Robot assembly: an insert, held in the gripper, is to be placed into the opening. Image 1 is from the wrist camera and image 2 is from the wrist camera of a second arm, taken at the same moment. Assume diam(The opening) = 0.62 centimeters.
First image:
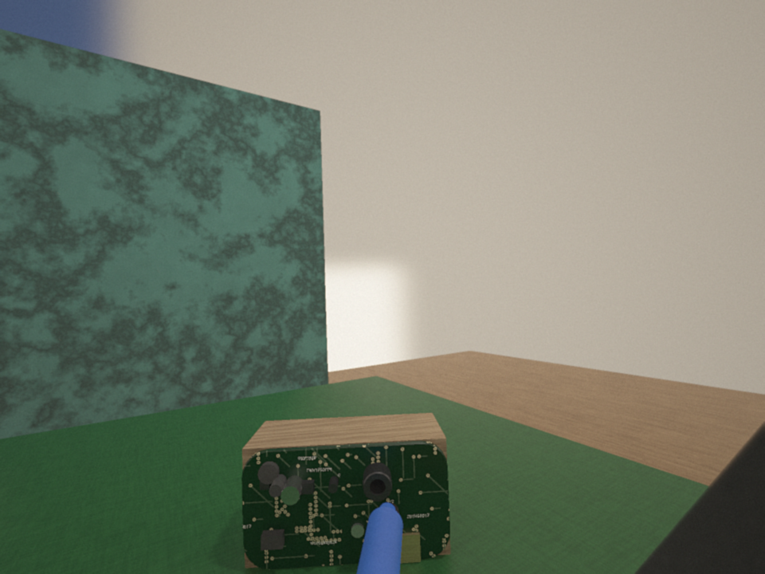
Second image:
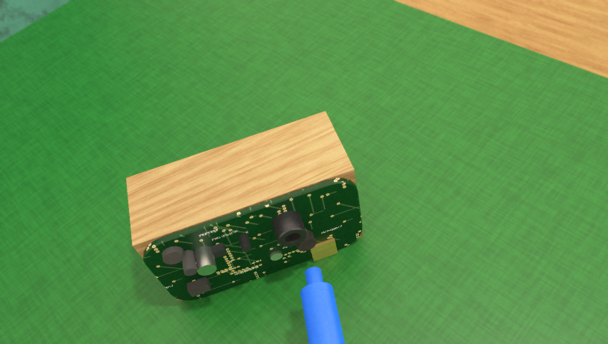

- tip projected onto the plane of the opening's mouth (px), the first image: [385, 486]
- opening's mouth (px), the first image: [377, 487]
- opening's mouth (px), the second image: [292, 238]
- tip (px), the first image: [387, 510]
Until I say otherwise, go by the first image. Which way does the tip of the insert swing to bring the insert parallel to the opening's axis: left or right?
left
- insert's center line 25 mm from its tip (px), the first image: [379, 564]
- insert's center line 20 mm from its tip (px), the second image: [323, 325]
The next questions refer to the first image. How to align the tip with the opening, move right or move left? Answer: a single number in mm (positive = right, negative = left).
-3.0
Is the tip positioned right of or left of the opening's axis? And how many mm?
right, 3.0 mm
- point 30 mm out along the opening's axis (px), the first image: [380, 539]
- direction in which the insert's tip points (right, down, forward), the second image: [-0.16, -0.76, 0.63]
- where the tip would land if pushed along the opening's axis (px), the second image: [300, 235]
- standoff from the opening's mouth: 15.4 mm
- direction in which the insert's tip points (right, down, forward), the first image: [0.09, 0.03, 1.00]
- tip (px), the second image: [312, 270]
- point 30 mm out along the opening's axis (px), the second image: [317, 311]
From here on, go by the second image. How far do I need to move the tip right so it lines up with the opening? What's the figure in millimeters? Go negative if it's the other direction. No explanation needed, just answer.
-3.0
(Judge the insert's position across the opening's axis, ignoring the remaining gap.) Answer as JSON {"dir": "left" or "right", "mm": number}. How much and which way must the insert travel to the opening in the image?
{"dir": "left", "mm": 3.0}
